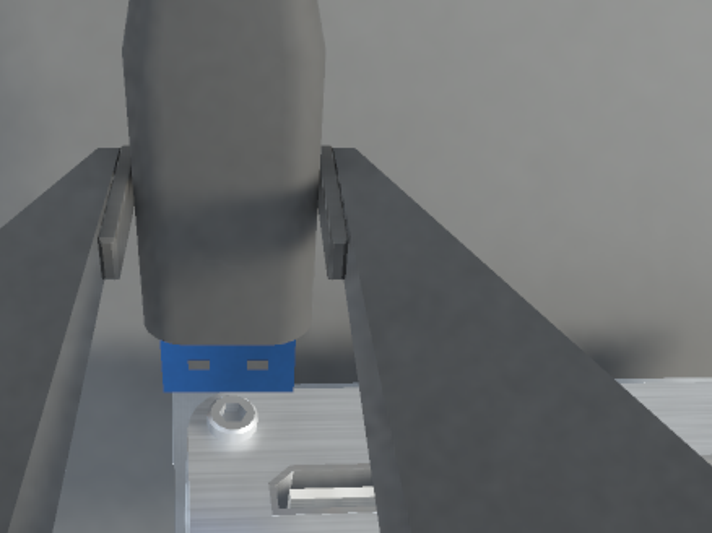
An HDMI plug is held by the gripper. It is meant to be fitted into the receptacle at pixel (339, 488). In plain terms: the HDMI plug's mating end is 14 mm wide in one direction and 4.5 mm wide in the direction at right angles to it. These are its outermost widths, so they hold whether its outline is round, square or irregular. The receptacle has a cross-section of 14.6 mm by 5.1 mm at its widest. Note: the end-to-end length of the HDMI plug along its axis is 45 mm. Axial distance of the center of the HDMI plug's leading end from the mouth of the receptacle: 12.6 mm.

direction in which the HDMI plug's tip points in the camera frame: [0.00, 0.85, 0.52]
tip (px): [228, 379]
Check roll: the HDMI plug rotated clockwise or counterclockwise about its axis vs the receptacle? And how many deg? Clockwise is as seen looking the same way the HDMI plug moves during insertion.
5° clockwise
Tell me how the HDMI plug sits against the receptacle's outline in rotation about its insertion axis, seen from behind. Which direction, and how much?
Clockwise, 5 degrees
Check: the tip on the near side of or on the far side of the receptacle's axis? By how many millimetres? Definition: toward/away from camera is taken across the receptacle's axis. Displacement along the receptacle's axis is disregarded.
2.0 mm to the far side
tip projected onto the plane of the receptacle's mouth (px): [223, 456]
